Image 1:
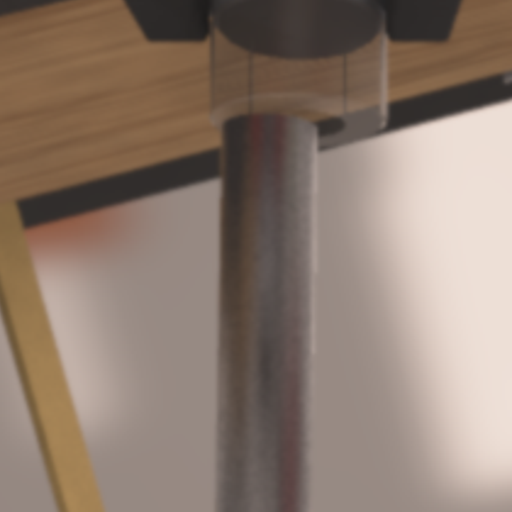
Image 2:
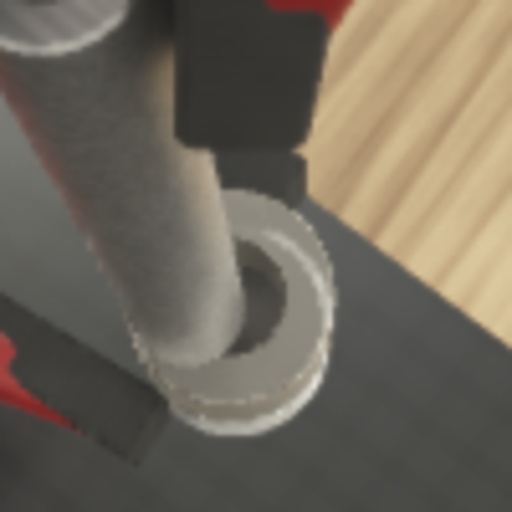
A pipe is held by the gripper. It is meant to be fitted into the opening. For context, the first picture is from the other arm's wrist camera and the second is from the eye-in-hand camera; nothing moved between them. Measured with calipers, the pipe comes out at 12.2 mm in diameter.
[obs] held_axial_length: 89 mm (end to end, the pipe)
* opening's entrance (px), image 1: (298, 124)
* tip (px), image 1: (269, 129)
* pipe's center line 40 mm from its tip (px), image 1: (264, 442)
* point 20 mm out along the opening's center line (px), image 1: (298, 277)
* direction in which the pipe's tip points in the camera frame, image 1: [0.01, -1.00, 0.01]
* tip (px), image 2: (188, 308)
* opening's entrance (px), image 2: (228, 297)
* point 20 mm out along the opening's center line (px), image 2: (220, 248)
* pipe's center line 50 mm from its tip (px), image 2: (132, 163)
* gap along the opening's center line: 1 mm
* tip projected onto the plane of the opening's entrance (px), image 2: (189, 311)
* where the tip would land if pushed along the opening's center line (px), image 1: (269, 118)

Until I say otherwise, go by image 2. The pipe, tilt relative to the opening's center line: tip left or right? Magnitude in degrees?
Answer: right, 1°

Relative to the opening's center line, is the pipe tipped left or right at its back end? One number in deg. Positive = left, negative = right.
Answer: 1

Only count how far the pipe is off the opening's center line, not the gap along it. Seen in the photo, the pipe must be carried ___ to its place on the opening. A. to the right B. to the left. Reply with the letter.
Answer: A

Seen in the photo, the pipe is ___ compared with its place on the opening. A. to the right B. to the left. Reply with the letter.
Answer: B

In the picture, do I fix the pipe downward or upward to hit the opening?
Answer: Fix it upward in the picture.

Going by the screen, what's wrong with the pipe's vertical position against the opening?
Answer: It's low

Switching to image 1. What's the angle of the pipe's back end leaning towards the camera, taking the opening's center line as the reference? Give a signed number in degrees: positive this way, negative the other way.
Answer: 1

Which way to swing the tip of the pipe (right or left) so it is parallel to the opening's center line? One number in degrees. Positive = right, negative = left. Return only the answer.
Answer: -1
